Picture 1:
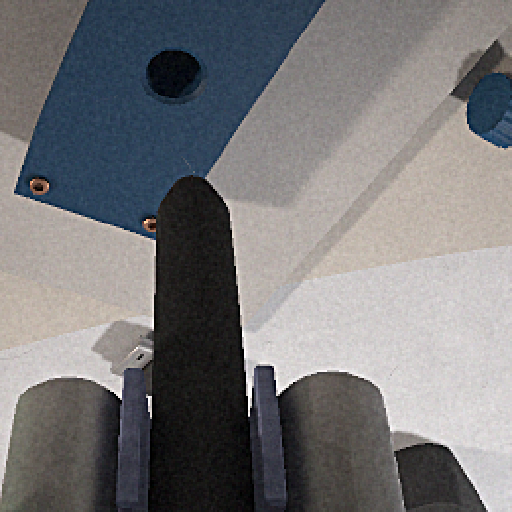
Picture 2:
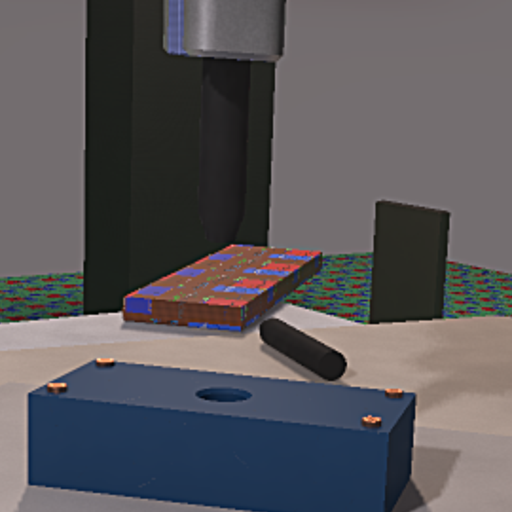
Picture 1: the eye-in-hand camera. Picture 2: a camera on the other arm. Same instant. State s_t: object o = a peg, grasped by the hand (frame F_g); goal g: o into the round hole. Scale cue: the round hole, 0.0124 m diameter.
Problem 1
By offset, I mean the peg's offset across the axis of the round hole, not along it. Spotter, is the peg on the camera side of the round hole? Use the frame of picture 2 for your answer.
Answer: Yes
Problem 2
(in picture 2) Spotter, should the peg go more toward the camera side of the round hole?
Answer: No
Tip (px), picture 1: (192, 192)
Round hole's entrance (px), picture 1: (173, 76)
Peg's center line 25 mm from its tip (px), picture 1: (196, 295)
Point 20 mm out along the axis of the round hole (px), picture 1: (175, 118)
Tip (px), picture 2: (220, 240)
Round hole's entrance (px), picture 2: (223, 394)
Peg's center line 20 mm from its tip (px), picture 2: (223, 162)
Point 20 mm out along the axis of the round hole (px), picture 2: (226, 321)
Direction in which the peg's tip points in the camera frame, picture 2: [-0.07, 0.97, 0.22]
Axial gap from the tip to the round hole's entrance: 41.5 mm
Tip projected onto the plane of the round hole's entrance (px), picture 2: (215, 397)
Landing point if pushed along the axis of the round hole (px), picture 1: (186, 86)
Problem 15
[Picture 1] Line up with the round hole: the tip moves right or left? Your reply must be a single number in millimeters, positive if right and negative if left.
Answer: -2.5
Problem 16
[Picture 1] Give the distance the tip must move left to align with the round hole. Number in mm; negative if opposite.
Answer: 2.5
